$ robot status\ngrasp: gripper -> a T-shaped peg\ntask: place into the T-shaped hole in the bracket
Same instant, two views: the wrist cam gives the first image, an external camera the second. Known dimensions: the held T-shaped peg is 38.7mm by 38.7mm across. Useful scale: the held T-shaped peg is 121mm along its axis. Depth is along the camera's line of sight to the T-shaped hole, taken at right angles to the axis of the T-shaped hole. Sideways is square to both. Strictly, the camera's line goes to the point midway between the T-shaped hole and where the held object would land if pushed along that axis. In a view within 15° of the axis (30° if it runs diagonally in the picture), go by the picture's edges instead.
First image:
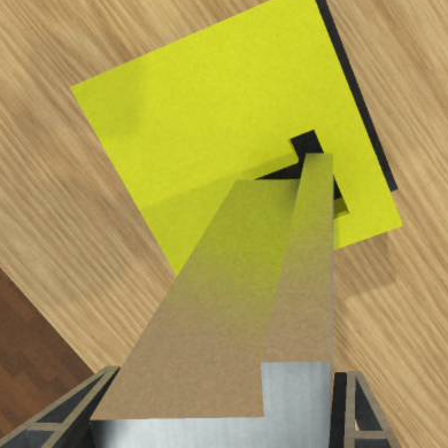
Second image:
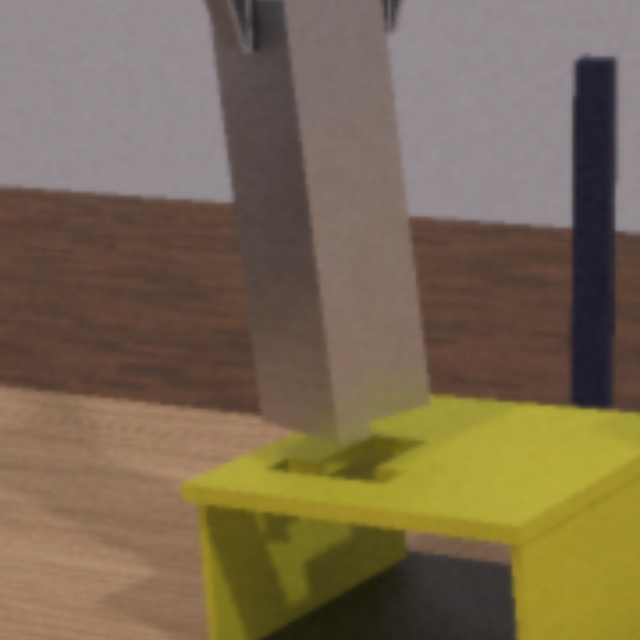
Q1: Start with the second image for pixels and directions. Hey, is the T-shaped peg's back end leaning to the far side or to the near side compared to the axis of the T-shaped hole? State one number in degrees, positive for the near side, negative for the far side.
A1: 1

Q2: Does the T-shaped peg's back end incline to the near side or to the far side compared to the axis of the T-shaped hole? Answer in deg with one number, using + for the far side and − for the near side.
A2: -1

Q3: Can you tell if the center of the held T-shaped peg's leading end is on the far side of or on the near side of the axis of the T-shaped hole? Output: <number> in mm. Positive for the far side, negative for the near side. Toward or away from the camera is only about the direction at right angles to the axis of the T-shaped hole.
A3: 0

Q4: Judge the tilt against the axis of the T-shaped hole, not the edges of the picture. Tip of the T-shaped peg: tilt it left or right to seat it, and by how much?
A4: Left by 2°

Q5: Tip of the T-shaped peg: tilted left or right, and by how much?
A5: Right by 2°

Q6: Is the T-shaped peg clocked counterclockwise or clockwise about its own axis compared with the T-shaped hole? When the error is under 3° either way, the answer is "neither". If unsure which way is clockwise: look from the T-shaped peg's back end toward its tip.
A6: clockwise

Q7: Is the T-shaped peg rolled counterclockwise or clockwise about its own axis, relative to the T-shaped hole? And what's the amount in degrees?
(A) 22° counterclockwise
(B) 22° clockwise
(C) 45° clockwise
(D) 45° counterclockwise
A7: B

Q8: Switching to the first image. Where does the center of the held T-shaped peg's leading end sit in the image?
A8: (285, 199)

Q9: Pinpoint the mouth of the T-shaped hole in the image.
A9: (289, 188)

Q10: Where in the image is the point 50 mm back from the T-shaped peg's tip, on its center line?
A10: (269, 258)

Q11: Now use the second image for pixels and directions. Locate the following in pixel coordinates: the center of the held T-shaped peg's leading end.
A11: (357, 415)

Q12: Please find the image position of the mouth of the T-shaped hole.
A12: (362, 456)

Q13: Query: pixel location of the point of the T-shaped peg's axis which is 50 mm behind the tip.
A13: (335, 240)

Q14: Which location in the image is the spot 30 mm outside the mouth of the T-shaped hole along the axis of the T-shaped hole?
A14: (353, 352)

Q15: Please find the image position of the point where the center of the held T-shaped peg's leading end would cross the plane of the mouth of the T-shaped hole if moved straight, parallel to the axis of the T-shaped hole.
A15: (360, 456)

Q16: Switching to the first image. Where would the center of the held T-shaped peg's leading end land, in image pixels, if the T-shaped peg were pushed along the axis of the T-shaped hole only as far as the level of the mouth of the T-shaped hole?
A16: (289, 190)
